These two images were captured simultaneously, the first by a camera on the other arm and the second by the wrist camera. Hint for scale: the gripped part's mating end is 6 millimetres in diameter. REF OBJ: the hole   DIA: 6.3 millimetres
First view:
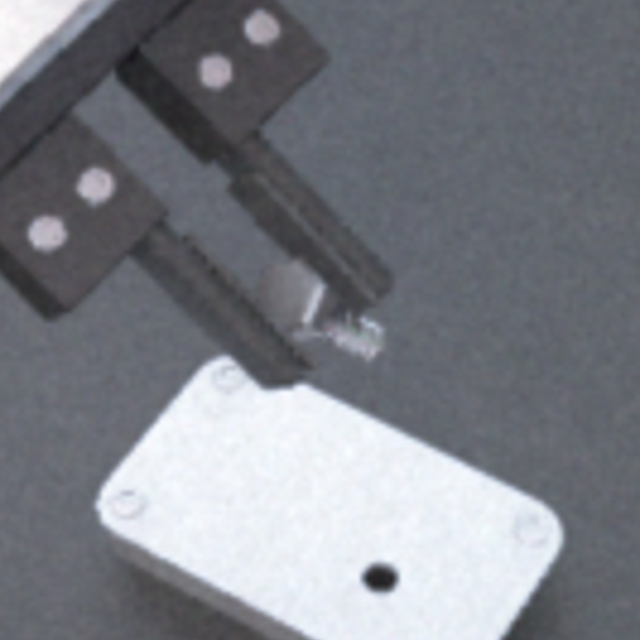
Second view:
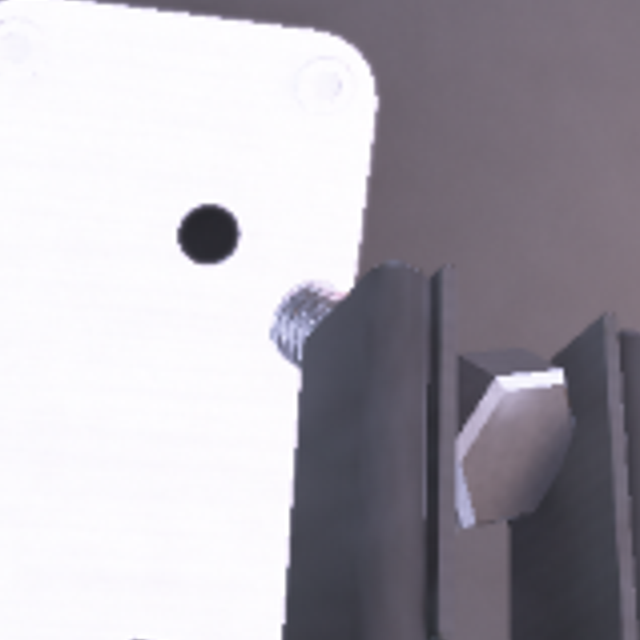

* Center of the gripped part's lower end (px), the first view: (365, 340)
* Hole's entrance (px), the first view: (380, 577)
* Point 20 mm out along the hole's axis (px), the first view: (383, 509)
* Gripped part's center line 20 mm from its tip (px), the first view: (289, 298)
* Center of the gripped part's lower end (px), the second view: (304, 319)
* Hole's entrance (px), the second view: (209, 234)
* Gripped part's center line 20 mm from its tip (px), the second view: (503, 442)
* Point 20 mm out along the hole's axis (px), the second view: (221, 247)
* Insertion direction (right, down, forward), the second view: [-0.22, 0.07, 0.97]
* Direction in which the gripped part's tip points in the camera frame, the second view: [-0.67, -0.23, 0.71]
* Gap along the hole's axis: 0.0626 m
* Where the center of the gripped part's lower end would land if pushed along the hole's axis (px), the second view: (237, 256)
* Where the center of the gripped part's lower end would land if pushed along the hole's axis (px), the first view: (360, 586)
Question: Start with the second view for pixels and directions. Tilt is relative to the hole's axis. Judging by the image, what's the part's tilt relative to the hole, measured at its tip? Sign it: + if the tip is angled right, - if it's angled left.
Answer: -30°
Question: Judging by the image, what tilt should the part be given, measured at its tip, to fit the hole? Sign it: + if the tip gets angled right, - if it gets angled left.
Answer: 30°
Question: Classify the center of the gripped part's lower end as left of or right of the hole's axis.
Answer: Right
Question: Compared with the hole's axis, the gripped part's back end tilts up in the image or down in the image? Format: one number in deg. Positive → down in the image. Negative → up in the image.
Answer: +17
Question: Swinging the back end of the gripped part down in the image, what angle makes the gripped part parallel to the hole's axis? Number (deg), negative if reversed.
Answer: -17
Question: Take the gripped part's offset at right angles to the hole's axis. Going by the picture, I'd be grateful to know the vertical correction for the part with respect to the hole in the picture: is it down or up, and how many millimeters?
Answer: Up, 2.2 mm
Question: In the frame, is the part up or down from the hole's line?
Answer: It's down from the line in the frame.
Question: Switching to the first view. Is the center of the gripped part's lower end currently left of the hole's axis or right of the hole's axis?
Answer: Left
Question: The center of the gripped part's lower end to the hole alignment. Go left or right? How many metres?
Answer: Right, 0.0031 m
